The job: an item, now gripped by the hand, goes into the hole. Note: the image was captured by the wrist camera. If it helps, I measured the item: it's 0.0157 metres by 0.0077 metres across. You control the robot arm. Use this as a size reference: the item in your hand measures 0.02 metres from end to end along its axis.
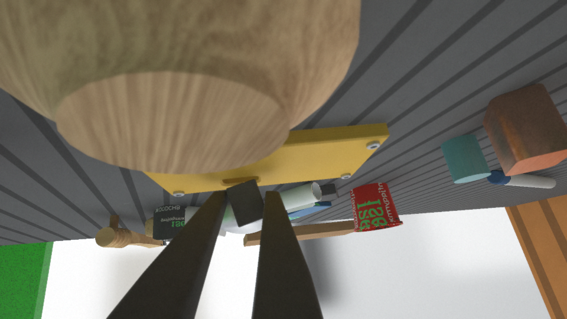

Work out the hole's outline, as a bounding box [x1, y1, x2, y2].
[221, 176, 259, 186]

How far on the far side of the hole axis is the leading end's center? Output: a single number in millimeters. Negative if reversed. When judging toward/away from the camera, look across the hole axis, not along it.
-2.2

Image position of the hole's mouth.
[240, 181]

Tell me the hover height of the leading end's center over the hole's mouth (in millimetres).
2.4 mm

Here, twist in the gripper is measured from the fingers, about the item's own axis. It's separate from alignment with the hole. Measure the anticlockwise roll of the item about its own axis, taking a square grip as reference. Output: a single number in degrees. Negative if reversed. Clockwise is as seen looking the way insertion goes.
-10

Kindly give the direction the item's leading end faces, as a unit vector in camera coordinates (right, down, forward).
[-0.35, -0.92, 0.18]

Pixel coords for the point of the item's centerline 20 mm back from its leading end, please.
[253, 221]

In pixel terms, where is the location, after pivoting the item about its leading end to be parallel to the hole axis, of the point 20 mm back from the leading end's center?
[243, 223]

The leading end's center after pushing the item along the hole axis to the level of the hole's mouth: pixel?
[240, 180]

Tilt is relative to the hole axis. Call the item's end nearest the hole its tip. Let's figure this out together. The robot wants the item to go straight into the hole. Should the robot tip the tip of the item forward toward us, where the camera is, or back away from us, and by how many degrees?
Back away from us, 8 degrees.

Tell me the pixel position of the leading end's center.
[240, 184]

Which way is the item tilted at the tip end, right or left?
Left
